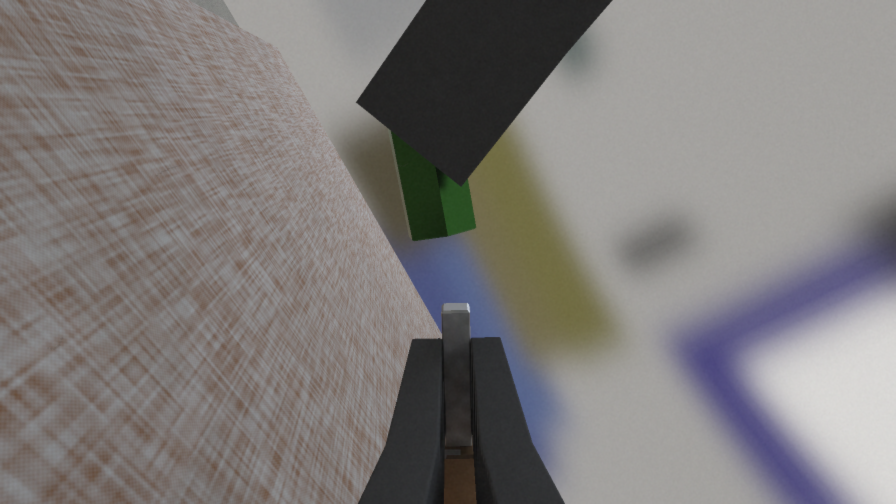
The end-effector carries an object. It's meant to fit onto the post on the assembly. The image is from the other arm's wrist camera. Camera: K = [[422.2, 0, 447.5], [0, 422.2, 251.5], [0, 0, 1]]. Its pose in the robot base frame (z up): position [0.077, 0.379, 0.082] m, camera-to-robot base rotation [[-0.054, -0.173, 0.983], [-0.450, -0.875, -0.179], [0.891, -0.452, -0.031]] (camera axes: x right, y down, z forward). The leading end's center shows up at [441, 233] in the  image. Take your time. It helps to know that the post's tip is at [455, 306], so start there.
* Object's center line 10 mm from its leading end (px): [433, 187]
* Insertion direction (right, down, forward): [0.03, 0.98, 0.17]
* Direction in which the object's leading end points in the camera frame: [0.18, 0.97, 0.15]
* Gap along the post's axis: 16.8 mm
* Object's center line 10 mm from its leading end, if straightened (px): [440, 187]
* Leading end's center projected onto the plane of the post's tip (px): [444, 307]
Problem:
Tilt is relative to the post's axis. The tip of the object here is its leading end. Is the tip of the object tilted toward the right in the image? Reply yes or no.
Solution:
yes
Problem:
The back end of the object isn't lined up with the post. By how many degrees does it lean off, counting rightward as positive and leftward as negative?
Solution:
-9°
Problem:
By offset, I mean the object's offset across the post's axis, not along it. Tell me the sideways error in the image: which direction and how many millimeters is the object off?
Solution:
Left, 2.5 mm
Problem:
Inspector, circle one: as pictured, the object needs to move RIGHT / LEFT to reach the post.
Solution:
Right
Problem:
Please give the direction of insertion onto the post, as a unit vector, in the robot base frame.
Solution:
[0.00, -0.90, -0.43]
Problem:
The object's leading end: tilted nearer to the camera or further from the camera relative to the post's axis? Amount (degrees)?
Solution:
1° nearer
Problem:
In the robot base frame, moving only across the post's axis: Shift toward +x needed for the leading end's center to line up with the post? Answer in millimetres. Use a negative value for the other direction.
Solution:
+0.7
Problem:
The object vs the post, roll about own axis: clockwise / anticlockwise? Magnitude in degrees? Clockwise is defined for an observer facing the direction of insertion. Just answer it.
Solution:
19° clockwise
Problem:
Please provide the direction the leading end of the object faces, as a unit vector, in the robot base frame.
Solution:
[-0.03, -0.96, -0.28]
